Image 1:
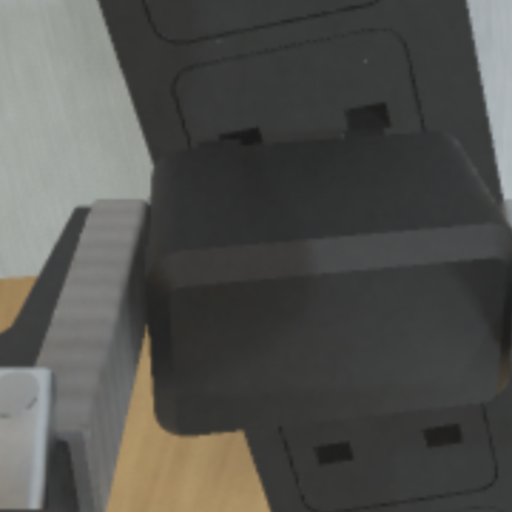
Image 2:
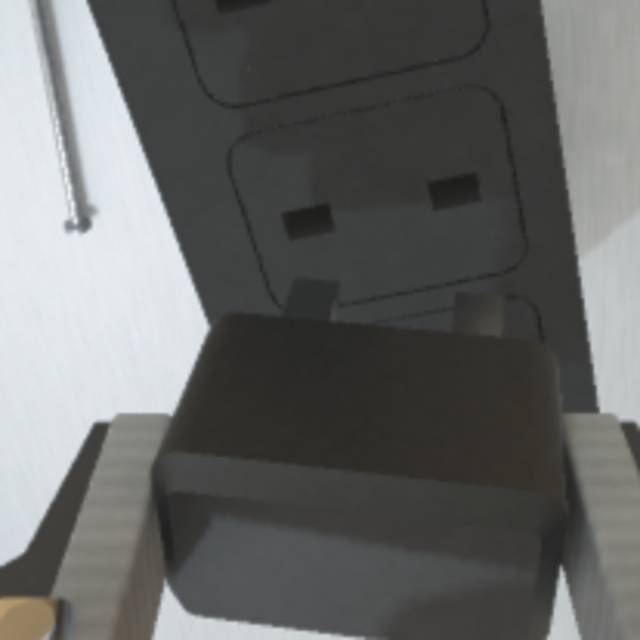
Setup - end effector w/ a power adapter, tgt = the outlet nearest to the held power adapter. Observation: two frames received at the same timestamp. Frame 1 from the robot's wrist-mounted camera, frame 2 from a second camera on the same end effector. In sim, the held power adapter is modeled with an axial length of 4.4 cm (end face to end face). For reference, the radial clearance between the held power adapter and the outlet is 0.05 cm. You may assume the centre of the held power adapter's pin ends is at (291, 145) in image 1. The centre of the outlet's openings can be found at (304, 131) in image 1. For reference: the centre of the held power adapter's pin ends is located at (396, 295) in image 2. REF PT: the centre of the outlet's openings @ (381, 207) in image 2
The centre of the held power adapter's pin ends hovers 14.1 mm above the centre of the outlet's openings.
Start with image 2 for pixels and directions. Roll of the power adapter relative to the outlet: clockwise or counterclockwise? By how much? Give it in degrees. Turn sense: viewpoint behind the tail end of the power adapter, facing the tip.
13° clockwise

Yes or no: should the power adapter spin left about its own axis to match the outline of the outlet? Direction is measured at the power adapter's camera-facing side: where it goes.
yes

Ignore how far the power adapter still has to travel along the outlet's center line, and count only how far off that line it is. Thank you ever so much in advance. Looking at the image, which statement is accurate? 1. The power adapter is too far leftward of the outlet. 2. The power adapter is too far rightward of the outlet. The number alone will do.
2

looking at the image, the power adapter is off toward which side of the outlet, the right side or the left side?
the right side

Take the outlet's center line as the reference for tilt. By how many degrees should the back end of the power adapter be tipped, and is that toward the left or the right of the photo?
9°, toward the right.

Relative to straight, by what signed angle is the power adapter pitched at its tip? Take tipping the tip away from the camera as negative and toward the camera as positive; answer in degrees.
+2°

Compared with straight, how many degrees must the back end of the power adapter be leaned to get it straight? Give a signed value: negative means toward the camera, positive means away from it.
-2°

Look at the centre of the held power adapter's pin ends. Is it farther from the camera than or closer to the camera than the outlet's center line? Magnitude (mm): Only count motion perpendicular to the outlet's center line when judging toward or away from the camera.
6 mm farther
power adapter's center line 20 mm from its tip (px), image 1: (309, 219)
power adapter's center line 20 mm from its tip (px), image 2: (379, 400)
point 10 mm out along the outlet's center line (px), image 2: (384, 244)
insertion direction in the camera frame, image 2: [-0.02, -0.47, 0.88]
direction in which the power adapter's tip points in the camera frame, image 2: [0.14, -0.50, 0.85]
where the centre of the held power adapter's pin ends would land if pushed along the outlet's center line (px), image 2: (391, 240)
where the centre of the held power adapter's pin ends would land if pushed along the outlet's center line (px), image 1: (294, 101)

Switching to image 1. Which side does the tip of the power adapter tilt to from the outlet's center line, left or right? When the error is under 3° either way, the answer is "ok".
left
